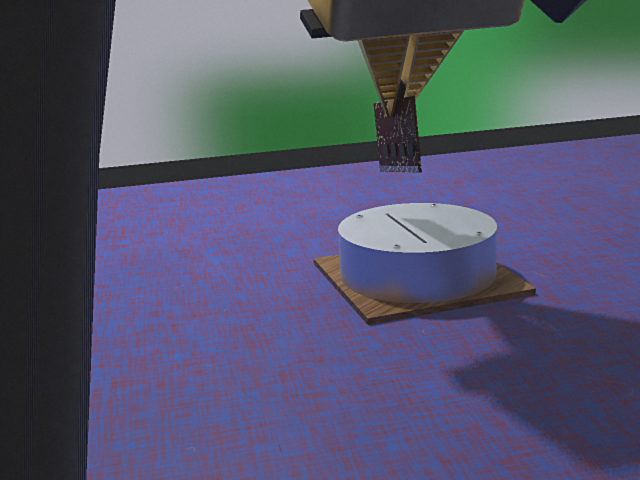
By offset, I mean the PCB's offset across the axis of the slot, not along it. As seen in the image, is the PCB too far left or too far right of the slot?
Too far left

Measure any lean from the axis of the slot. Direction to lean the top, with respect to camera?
Toward the camera.

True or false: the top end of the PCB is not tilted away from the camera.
False

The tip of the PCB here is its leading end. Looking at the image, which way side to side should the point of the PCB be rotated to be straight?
Left

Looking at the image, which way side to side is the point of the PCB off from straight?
Right
